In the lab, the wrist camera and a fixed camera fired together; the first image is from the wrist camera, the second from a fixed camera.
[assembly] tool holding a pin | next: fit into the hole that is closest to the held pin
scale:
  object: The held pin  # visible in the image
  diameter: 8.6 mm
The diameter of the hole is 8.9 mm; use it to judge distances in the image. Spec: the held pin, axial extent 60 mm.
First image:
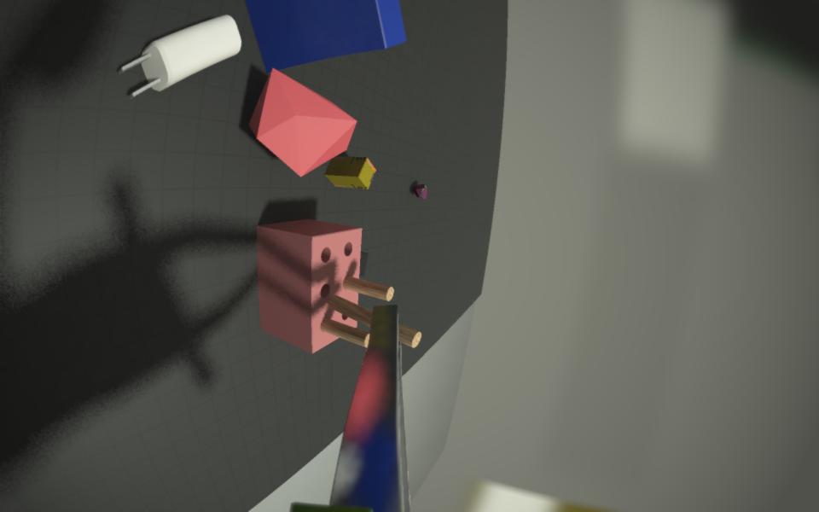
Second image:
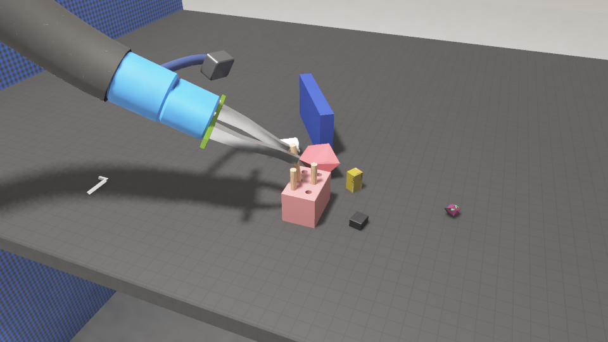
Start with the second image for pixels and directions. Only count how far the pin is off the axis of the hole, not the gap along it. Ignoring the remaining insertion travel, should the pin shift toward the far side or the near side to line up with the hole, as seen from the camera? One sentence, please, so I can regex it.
It should shift toward the far side.
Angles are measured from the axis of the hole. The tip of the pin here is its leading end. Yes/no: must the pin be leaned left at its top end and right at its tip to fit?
no
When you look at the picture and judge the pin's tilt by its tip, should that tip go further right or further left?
The tip should go further left.
